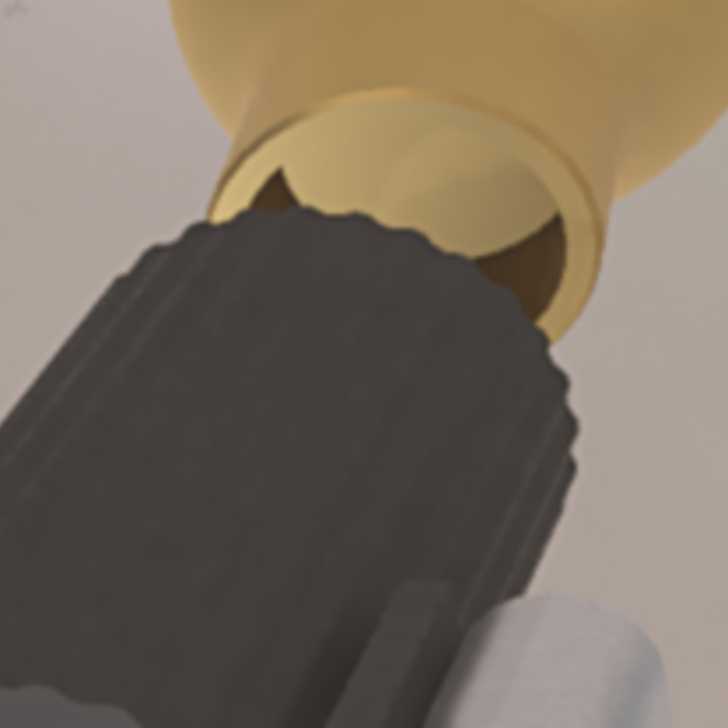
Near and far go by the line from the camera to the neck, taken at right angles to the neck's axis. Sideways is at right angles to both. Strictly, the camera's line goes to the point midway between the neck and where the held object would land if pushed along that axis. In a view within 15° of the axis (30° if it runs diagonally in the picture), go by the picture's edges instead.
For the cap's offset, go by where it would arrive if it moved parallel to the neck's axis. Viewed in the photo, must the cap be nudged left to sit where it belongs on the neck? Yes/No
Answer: No

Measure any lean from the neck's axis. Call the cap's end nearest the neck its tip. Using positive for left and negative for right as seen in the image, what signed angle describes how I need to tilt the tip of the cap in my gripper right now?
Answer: 11°

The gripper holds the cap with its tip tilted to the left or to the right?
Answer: The tip is tilted to the right.

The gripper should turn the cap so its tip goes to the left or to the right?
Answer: So the tip goes to the left.

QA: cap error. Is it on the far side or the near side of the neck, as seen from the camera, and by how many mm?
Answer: Far side, 3.3 mm

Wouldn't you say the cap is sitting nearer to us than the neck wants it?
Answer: No
